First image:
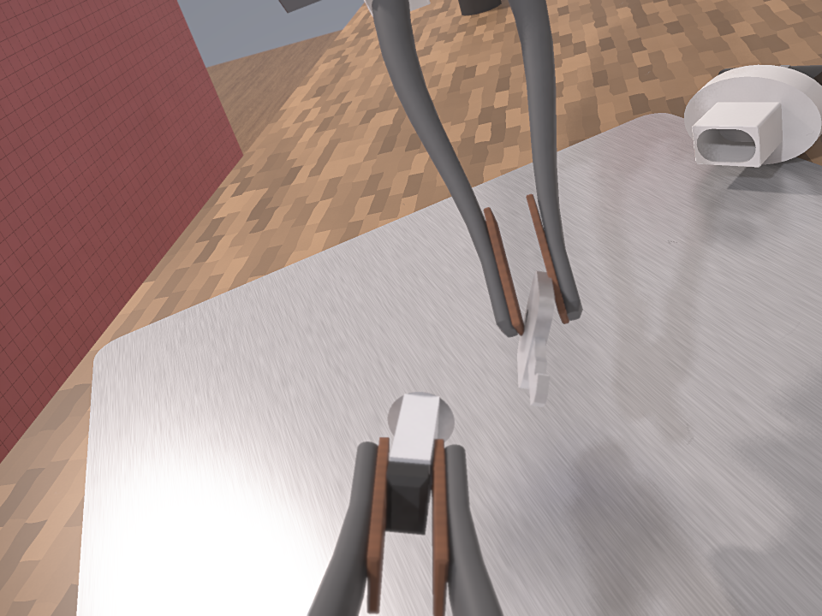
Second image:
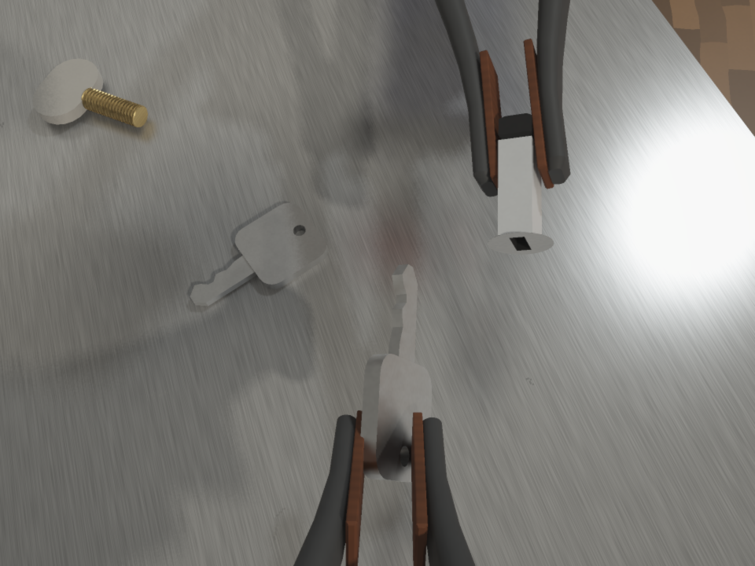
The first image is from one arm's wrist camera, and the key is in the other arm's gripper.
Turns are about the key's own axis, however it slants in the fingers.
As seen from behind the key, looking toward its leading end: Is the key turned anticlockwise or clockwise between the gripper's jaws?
Anticlockwise
